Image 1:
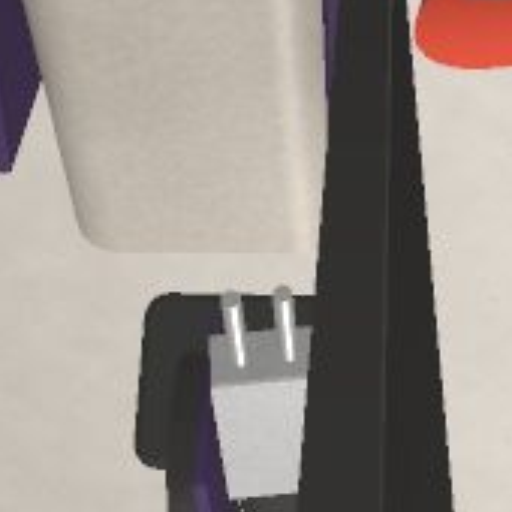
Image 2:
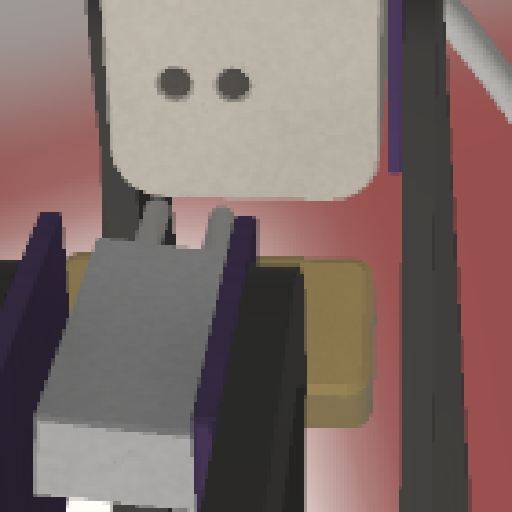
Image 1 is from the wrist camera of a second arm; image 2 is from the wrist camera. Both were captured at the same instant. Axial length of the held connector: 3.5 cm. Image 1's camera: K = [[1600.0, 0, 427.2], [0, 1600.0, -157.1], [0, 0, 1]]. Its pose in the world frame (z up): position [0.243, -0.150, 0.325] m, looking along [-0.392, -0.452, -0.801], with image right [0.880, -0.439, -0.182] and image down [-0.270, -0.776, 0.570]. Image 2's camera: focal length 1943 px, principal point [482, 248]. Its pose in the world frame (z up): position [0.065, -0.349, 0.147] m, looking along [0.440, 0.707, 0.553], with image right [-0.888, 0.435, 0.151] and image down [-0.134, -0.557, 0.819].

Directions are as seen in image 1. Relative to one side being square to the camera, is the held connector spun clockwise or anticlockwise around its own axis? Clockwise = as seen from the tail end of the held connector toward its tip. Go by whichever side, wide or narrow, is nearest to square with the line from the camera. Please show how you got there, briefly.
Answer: Across its tip, its midline runs from [221, 299] to [291, 292]
Square to the camera, that would run from [221, 302] to [291, 290]
So it's rolled about 5° anticlockwise
Answer: anticlockwise
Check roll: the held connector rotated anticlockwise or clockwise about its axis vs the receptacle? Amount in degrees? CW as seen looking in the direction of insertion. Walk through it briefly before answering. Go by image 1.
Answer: Across its tip, its midline runs from [221, 299] to [291, 292]
Matched to the receptacle, that would run from [221, 296] to [291, 296]
So it's rolled about 6° clockwise
Answer: 6° clockwise
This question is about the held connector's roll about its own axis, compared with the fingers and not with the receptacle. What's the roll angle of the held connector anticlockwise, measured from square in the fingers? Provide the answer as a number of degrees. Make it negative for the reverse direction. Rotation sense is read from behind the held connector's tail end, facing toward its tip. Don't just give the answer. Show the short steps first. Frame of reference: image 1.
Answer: Across its tip, its midline runs from [221, 299] to [291, 292]
Square in the fingers, that would run from [221, 296] to [291, 296]
So it's rolled about 6° clockwise
Answer: -6
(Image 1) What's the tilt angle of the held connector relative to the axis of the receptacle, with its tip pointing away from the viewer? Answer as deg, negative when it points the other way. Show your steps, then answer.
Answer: Tip at [256, 296]
30 mm back along its center line: [275, 447]
If it were straight, that would be at [275, 447]
The difference has a component of 0.0 px toward the viewer
At about 8.38 px/mm, that's 0.0 / 8.38 = 0.0 mm
Its tail end leans asin(0.0 / 30) = 0° that way
Answer: 0
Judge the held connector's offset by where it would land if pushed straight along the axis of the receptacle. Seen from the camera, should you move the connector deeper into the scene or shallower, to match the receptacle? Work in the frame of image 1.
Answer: Deeper
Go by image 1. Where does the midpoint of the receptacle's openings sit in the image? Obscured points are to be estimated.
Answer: [255, 152]
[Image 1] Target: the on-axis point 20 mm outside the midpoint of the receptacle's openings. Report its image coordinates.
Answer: [269, 275]
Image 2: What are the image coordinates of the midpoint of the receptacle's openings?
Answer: [204, 84]
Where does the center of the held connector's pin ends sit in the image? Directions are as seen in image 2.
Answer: [190, 213]
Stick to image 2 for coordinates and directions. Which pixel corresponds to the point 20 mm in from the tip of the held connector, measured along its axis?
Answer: [155, 343]
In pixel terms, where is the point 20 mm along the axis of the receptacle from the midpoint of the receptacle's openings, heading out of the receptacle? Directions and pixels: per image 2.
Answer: [174, 185]
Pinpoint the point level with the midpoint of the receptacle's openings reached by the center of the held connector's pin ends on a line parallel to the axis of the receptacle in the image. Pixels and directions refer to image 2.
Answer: [217, 113]
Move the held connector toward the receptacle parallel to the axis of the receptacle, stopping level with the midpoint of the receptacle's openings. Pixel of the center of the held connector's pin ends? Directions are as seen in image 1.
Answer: [241, 176]
